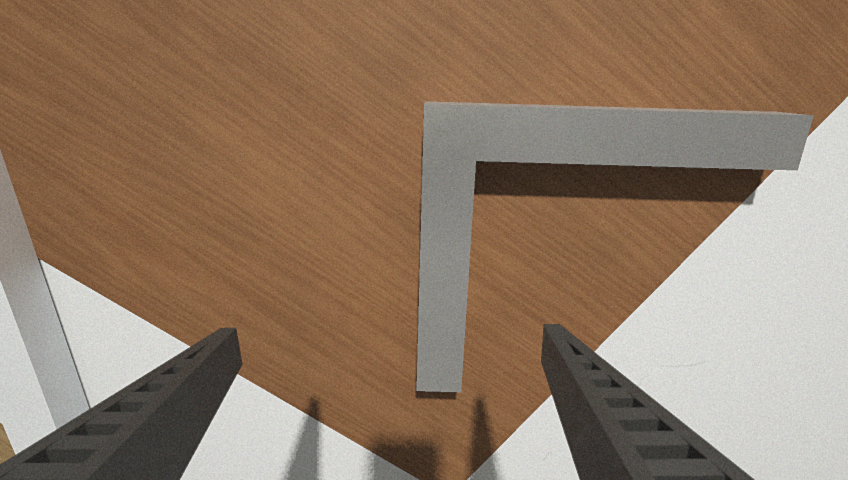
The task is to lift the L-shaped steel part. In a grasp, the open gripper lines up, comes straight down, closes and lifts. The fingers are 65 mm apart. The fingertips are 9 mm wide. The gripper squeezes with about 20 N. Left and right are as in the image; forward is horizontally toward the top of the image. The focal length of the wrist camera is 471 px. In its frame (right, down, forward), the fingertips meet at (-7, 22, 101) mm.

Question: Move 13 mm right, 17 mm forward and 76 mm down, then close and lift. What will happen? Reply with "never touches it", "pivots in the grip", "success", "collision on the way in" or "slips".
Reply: success
